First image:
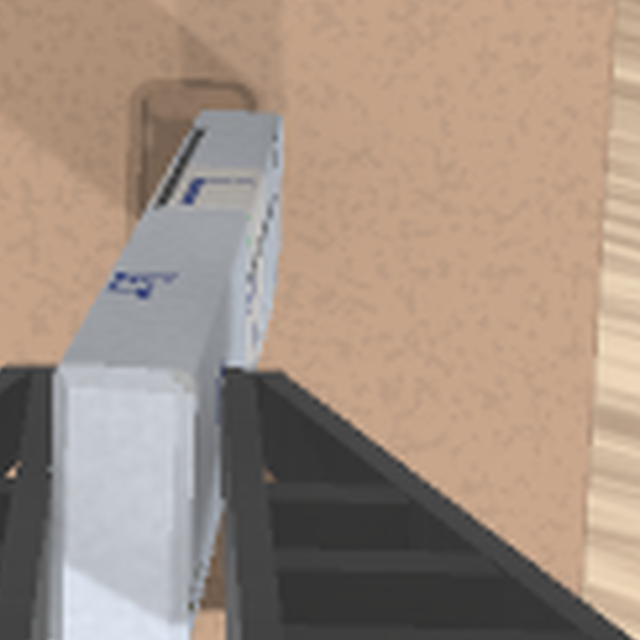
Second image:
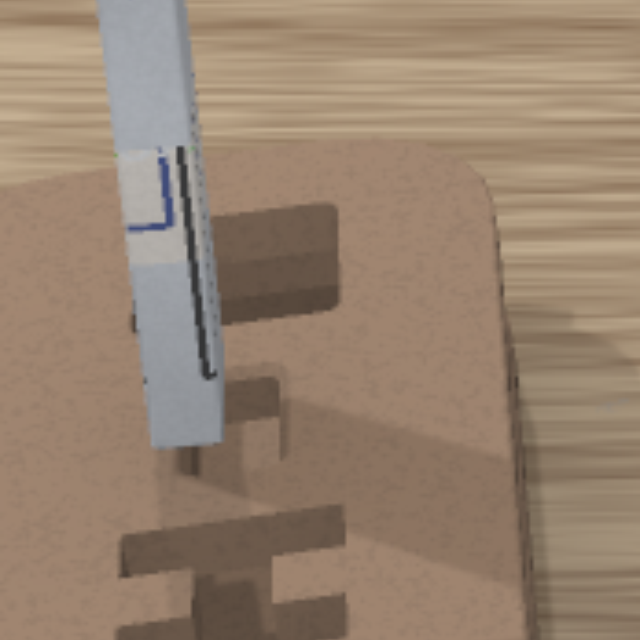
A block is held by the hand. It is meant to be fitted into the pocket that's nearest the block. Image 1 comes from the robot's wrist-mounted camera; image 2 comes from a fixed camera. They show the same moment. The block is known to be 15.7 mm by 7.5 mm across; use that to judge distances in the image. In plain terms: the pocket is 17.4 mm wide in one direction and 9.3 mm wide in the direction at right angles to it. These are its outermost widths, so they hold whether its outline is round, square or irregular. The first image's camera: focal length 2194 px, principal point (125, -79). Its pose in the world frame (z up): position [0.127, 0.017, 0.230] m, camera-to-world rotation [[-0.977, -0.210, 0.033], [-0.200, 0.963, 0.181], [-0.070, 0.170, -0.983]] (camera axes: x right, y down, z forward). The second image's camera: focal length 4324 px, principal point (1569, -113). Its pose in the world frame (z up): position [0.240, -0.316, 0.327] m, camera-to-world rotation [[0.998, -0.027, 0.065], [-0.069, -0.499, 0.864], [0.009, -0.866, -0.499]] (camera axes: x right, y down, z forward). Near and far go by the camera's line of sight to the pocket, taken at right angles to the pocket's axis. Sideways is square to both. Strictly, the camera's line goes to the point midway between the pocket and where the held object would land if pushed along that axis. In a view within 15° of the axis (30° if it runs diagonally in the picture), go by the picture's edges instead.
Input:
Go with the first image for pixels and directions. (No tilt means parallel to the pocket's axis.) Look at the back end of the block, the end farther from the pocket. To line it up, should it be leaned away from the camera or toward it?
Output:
Away

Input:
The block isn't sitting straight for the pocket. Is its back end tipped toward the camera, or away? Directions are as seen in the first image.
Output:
Toward

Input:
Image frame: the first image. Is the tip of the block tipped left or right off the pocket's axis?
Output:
right

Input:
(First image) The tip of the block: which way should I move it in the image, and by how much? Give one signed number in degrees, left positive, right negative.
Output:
4°
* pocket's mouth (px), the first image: (190, 185)
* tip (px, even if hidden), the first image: (239, 196)
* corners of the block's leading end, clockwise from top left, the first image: (208, 117), (274, 120), (269, 275), (204, 271)
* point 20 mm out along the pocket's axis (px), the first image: (180, 256)
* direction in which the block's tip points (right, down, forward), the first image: [0.13, -0.08, 0.99]
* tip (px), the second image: (189, 405)
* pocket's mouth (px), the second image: (234, 418)
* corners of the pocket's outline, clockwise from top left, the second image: (191, 378), (278, 366), (278, 459), (189, 471)
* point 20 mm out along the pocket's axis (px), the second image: (207, 268)
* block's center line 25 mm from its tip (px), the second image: (168, 226)
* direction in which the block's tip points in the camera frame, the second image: [-0.09, 0.83, 0.56]
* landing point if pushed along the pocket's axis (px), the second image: (192, 423)
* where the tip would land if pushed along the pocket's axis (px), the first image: (239, 188)

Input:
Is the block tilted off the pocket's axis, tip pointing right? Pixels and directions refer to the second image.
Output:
no
